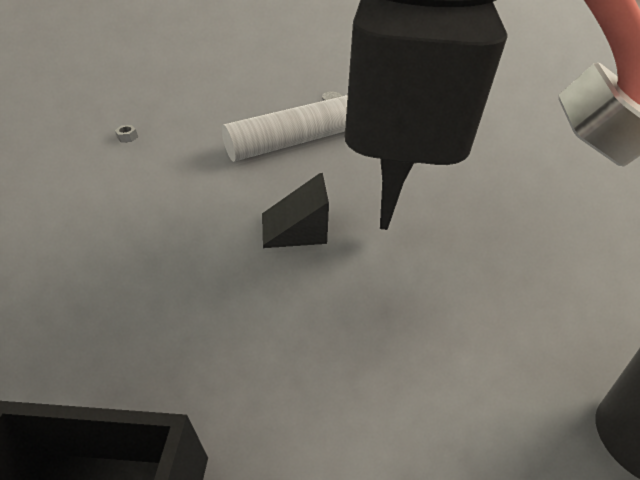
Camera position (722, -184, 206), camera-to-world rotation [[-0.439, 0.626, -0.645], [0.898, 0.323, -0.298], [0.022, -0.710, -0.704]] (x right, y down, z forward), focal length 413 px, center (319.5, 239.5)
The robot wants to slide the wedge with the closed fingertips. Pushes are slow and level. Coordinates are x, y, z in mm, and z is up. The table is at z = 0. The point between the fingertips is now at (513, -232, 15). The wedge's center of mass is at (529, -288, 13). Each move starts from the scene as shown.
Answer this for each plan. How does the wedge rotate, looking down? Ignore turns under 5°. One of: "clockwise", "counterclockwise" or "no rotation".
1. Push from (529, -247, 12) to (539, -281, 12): clockwise
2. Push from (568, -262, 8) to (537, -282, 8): no rotation
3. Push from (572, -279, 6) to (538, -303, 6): clockwise
